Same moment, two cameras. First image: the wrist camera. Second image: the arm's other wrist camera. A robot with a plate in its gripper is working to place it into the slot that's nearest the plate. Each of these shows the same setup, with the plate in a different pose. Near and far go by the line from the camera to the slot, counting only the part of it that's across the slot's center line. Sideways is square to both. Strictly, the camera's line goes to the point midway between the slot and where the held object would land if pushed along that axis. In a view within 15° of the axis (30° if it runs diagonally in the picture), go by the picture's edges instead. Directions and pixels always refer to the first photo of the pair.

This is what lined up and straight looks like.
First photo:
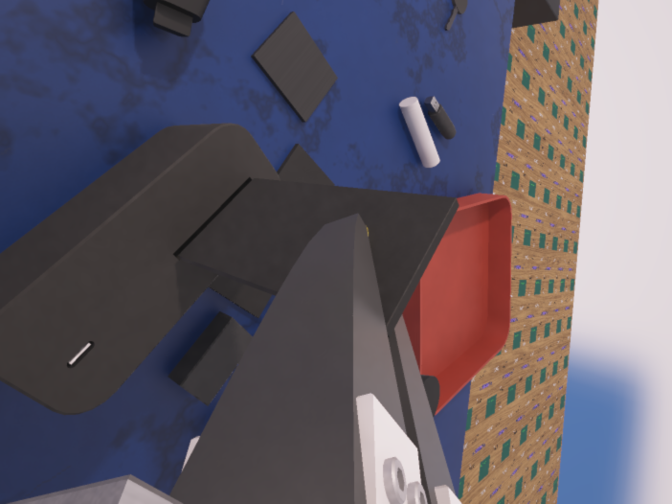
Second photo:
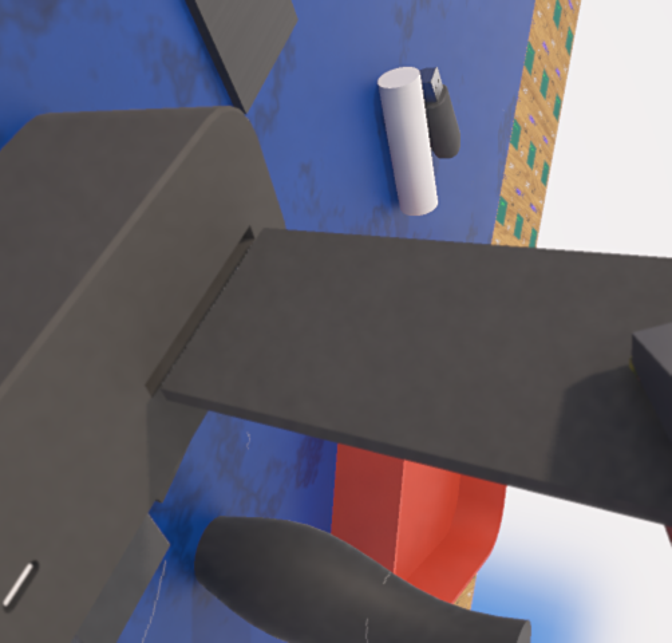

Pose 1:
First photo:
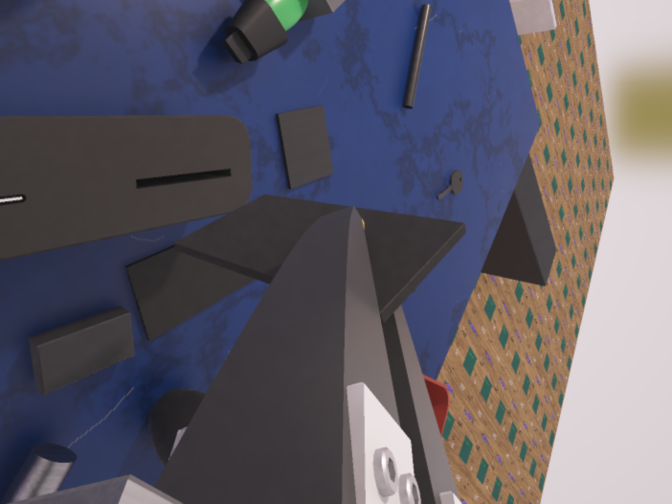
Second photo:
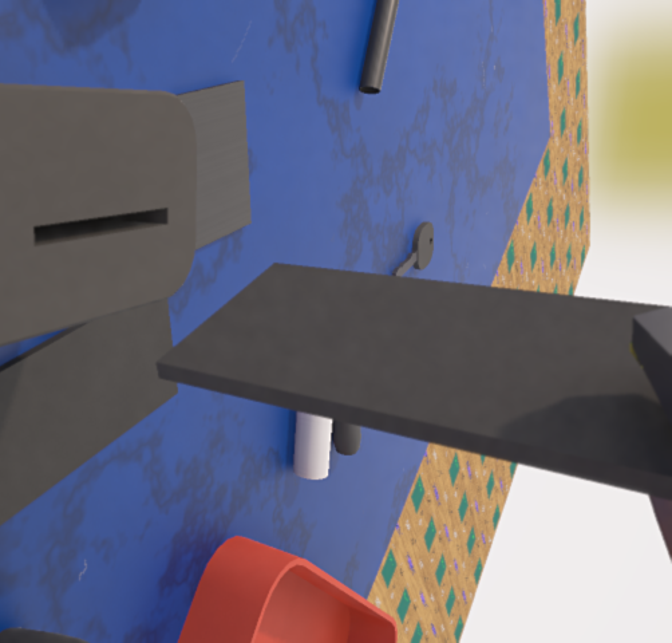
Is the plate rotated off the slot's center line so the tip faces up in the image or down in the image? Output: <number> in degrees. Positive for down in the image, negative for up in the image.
0
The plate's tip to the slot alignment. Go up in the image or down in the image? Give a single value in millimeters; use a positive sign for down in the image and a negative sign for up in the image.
-13.9
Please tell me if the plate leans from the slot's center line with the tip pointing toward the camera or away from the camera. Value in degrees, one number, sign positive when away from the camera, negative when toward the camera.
0
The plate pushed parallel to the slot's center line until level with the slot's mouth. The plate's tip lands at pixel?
(188, 212)
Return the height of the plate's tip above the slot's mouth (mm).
26.9 mm

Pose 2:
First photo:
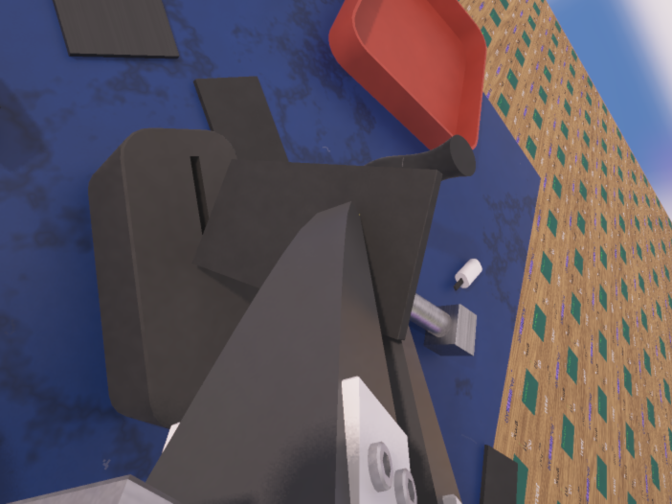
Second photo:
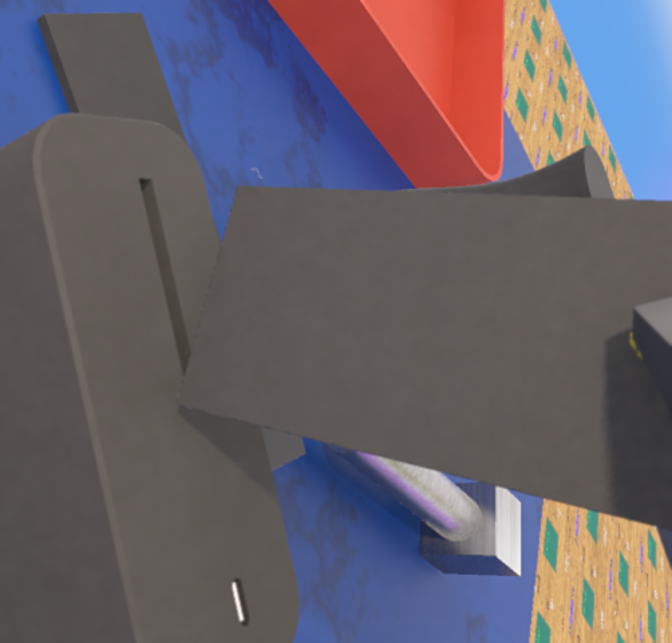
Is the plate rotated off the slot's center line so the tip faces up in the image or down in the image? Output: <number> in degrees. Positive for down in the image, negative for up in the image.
-20
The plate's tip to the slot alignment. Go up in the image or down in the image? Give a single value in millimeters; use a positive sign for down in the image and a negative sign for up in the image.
-3.7
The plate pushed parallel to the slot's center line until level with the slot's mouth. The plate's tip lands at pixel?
(206, 215)
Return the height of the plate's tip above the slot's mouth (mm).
8.0 mm
